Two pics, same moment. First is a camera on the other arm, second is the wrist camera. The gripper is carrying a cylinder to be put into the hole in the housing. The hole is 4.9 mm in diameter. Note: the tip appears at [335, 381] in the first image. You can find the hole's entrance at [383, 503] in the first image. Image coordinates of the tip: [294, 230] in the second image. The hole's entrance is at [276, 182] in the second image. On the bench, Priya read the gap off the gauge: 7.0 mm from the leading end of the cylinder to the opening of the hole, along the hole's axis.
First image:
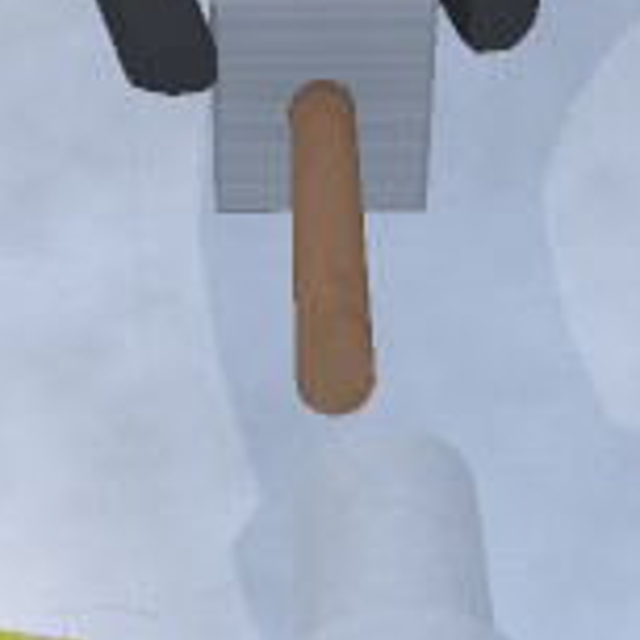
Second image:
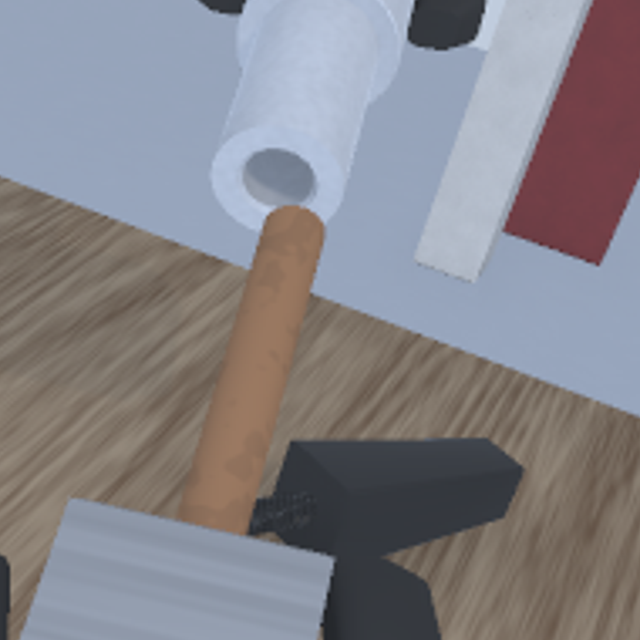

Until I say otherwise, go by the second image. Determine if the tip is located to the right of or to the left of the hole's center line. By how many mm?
right, 2.0 mm
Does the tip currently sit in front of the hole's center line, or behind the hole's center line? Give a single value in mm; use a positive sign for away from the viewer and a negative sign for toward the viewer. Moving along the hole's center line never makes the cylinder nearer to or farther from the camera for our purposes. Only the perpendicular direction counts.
-2.6
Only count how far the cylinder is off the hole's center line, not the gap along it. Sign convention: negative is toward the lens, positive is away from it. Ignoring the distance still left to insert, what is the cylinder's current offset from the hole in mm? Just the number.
-2.6
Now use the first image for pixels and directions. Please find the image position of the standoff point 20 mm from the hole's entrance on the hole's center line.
[367, 288]
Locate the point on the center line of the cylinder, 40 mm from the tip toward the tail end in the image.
[318, 37]
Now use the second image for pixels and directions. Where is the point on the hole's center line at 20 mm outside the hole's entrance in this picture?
[213, 394]
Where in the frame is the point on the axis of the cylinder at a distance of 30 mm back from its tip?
[189, 602]
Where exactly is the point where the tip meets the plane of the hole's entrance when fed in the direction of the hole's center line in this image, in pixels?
[313, 160]
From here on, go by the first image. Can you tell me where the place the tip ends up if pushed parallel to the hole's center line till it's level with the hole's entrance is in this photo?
[339, 463]
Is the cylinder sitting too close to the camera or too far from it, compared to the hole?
Too close
